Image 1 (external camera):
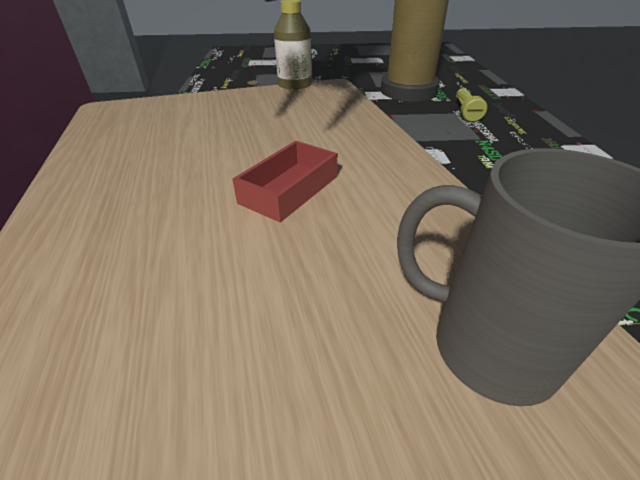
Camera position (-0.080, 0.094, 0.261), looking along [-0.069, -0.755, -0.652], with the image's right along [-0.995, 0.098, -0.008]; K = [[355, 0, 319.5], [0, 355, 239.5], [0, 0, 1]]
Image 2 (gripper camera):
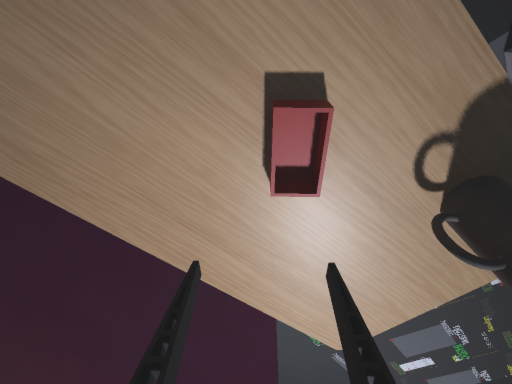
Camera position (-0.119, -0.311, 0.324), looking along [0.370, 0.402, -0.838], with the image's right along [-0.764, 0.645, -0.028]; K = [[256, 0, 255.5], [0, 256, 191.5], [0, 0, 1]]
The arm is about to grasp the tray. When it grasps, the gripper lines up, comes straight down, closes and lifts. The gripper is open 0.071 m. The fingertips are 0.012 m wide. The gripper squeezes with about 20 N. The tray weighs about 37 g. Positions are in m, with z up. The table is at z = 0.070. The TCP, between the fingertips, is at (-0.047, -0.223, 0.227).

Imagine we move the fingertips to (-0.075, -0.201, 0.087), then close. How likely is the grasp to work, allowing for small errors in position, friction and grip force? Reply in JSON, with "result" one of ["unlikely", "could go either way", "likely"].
{"result": "likely"}
